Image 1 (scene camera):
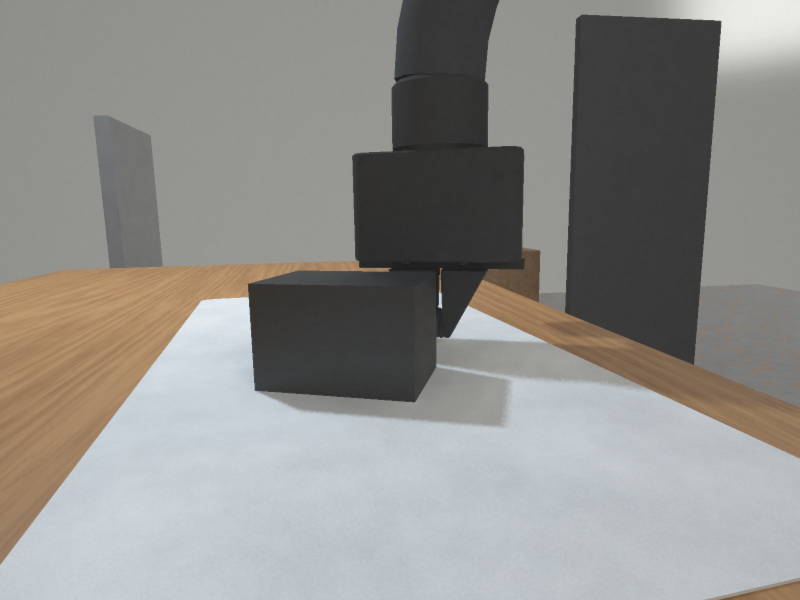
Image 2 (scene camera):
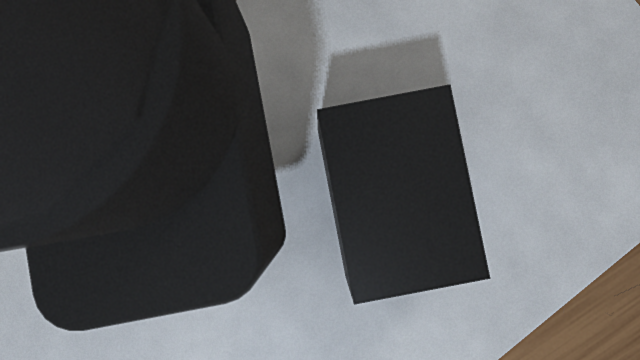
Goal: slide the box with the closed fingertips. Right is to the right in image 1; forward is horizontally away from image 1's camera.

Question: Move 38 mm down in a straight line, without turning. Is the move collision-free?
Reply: No
